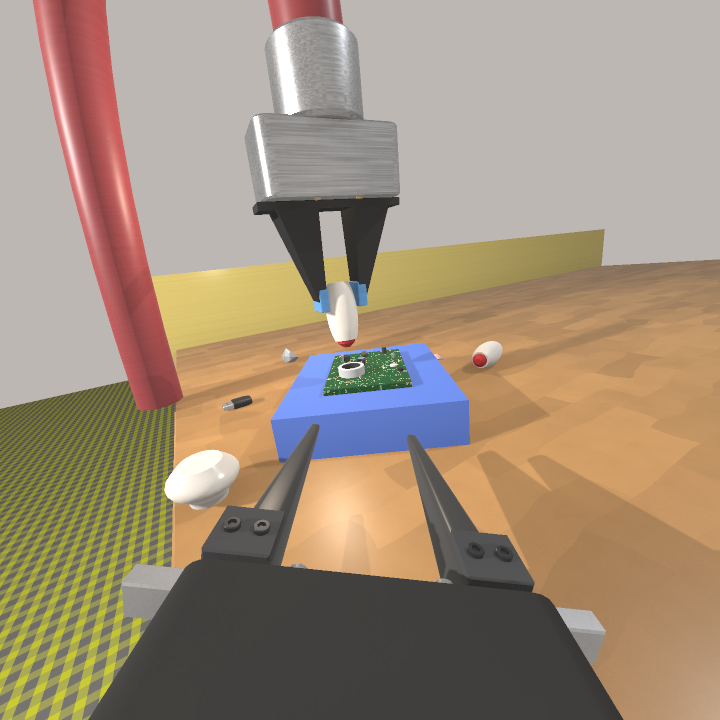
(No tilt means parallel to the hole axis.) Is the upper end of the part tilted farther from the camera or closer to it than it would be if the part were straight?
farther
